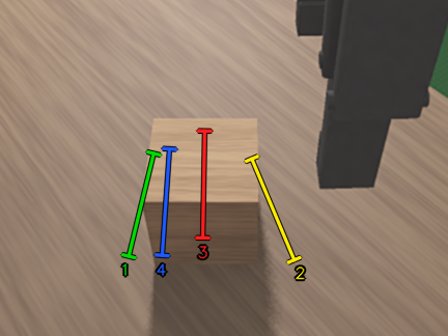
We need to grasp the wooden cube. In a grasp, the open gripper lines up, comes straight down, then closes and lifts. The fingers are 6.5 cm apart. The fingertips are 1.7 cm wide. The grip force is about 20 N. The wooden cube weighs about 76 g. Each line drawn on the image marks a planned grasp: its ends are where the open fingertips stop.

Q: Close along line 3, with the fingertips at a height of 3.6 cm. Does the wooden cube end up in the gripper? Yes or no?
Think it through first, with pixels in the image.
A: Open fingertips: (204, 130) and (202, 237)
Way in: clear.
The fingers overlap it by 1.5 cm from their tips.
Width at the pads: 5.0 cm
Once gripped, the pads press on it head-on.
Weight: about 76 g
Center of mass: (205, 191), 0.1 cm horizontally from the middle of where it's gripped
The pads can hold that.
Answer: Yes
